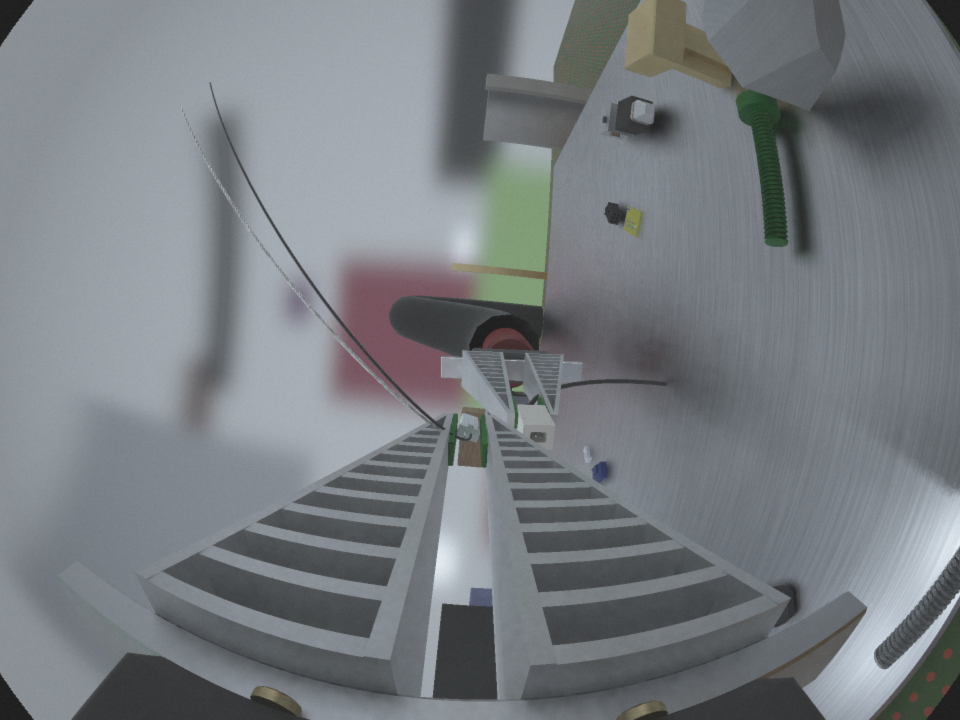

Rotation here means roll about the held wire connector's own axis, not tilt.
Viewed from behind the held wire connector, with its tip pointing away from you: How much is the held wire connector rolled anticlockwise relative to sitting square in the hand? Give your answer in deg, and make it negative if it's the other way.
-16

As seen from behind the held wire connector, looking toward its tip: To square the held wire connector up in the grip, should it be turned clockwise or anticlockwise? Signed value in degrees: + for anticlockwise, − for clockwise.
16

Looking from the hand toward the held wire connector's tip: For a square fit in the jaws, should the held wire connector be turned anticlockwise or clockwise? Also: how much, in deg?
16° anticlockwise

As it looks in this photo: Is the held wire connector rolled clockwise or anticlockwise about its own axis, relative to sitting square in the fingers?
clockwise
